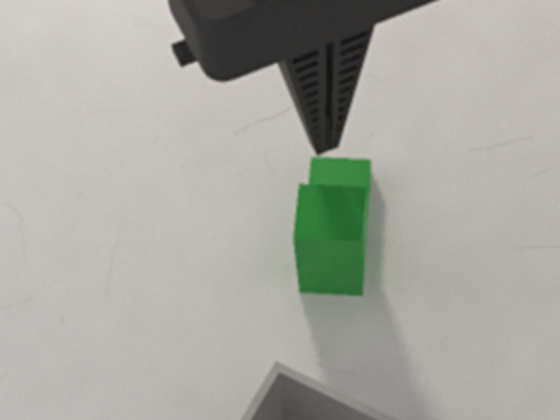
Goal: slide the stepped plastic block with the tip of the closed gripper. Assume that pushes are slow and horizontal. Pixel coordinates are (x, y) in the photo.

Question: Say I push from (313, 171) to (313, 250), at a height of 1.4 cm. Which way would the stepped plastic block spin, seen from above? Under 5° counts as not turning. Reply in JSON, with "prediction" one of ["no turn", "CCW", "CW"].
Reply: {"prediction": "CCW"}
